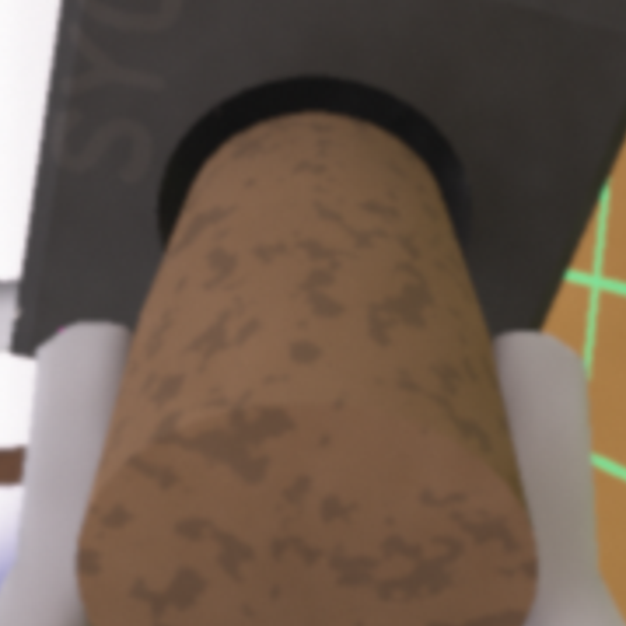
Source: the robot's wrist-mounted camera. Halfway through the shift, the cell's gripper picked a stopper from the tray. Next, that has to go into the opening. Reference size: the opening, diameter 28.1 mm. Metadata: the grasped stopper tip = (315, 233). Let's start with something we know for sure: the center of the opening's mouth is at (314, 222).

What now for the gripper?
It's lined up and straight, so slide it straight in.
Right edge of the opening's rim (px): (471, 226)
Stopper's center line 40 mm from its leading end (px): (307, 559)
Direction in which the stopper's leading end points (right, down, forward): [0.00, -0.61, 0.79]
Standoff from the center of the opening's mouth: 1.9 mm
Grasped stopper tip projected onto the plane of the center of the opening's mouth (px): (315, 222)
